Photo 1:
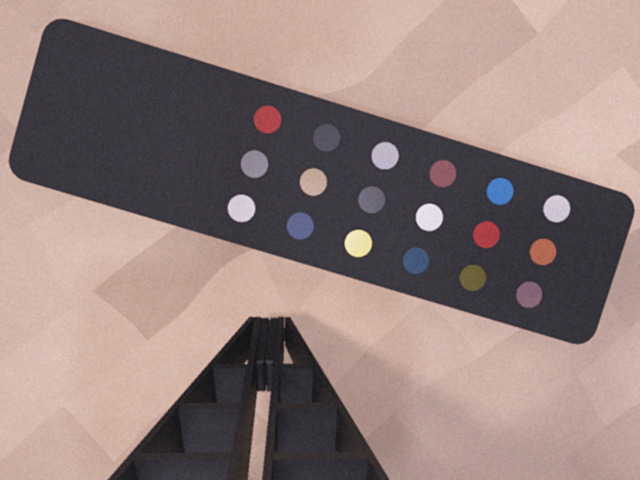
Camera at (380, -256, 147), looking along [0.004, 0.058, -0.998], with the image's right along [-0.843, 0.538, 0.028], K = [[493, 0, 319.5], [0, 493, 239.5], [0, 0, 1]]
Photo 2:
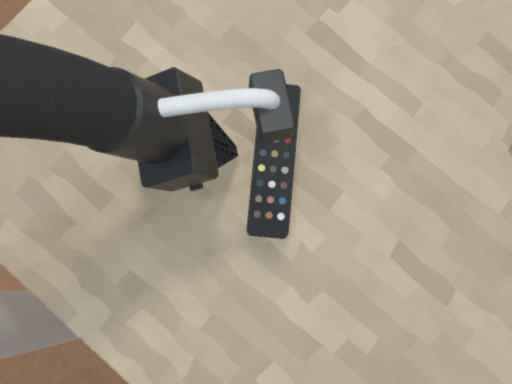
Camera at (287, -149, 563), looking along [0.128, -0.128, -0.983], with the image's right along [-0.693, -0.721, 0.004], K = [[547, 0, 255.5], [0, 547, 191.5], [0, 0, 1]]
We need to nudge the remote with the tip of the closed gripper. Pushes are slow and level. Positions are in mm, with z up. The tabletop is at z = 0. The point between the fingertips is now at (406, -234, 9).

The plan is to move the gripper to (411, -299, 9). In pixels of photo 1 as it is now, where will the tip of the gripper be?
(125, 143)

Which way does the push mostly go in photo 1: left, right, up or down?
up

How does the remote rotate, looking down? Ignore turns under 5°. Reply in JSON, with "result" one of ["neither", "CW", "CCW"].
{"result": "CW"}

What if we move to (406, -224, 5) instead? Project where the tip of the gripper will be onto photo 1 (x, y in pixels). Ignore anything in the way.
(289, 355)

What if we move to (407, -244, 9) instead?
(248, 300)

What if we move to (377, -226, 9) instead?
(372, 298)
